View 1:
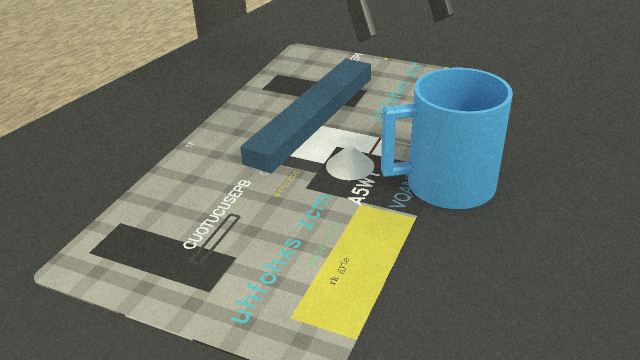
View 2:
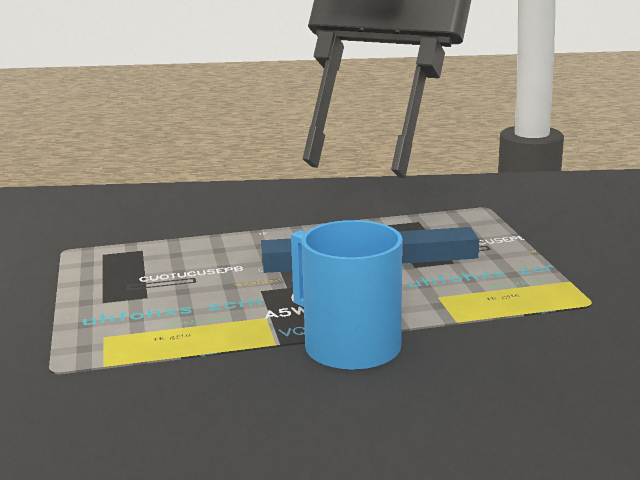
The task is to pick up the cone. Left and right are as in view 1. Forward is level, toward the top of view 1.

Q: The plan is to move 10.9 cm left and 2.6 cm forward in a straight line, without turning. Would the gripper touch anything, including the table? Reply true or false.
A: false
